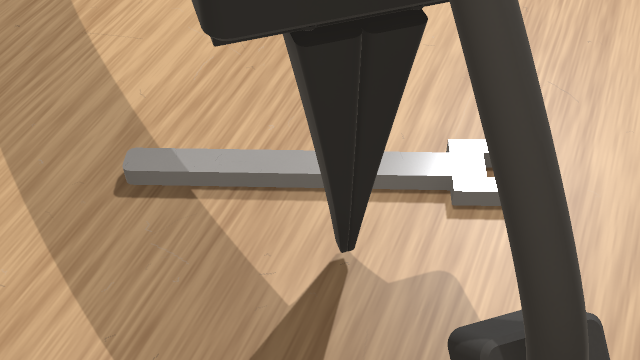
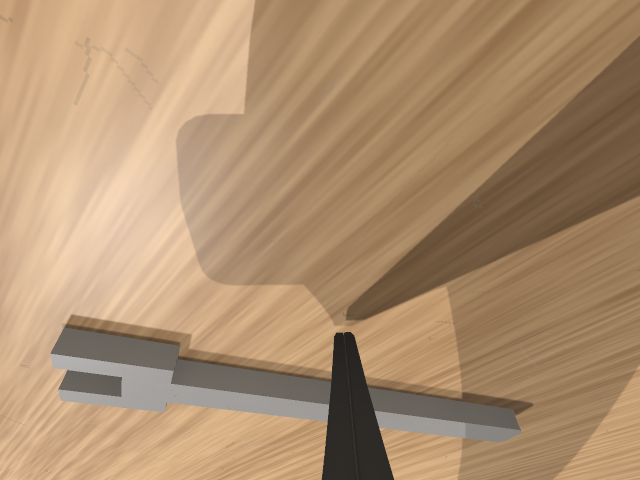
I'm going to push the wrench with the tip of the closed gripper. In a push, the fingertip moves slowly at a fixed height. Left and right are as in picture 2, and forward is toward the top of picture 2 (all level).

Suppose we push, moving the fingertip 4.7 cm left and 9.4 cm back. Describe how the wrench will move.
It slides, and turns counterclockwise by about 30° (seen from above).

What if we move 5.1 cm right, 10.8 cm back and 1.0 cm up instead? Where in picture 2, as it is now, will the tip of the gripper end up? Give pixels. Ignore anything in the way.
(439, 470)

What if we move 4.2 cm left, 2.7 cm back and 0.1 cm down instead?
(224, 377)

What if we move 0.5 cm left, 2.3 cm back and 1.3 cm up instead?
(329, 408)

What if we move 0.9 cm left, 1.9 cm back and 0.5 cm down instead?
(314, 354)
